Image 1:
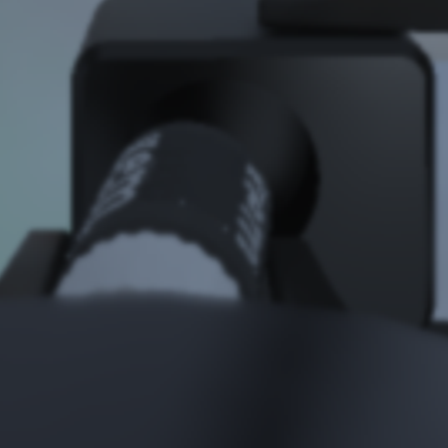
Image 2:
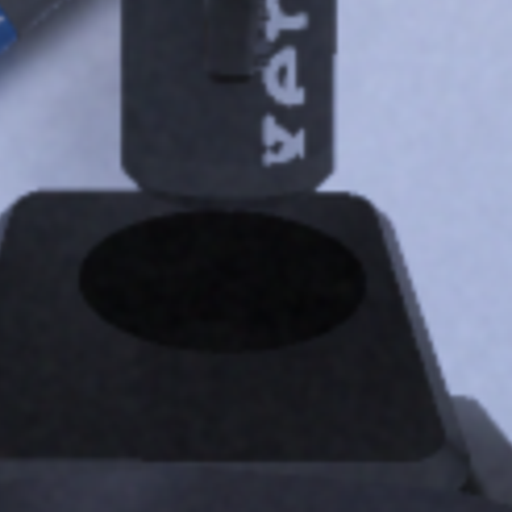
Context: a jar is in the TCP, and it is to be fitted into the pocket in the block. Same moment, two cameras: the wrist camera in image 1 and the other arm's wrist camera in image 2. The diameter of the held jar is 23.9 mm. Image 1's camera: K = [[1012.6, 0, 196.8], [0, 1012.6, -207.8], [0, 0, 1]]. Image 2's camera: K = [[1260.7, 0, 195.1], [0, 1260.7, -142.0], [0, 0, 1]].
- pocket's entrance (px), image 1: [219, 179]
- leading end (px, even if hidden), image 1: [189, 197]
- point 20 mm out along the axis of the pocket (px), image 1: [224, 236]
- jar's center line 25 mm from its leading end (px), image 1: [165, 281]
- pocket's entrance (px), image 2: [222, 273]
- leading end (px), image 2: [227, 182]
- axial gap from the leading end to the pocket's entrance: 8.4 mm
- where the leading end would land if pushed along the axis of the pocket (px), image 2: [226, 252]
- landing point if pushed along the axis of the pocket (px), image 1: [189, 175]

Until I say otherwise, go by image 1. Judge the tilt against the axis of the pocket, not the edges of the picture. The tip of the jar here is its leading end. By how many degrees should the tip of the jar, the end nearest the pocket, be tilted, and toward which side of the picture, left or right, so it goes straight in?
7° to the left

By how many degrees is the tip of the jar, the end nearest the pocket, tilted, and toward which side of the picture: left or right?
7° to the right

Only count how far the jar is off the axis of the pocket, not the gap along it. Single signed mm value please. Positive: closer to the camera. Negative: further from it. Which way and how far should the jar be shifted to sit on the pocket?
-0.8

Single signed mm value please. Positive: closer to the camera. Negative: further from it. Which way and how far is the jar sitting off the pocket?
0.8

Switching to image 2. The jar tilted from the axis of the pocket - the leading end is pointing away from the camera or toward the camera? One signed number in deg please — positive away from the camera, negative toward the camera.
-7

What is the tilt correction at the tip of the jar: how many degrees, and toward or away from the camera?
7° away from the camera
